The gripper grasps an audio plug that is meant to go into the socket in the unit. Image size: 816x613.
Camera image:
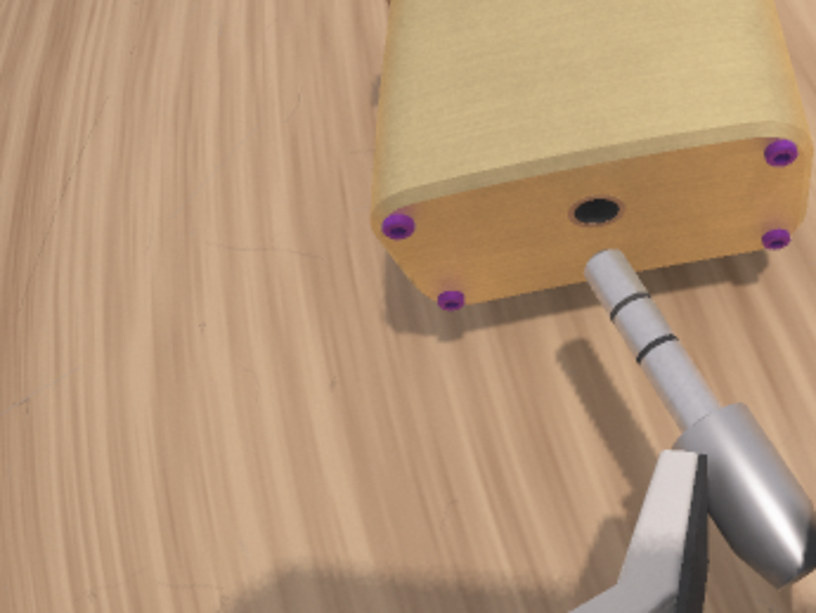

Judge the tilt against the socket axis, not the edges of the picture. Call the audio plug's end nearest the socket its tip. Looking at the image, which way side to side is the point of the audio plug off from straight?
Left

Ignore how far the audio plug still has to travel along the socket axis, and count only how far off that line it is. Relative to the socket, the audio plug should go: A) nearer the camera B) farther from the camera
B
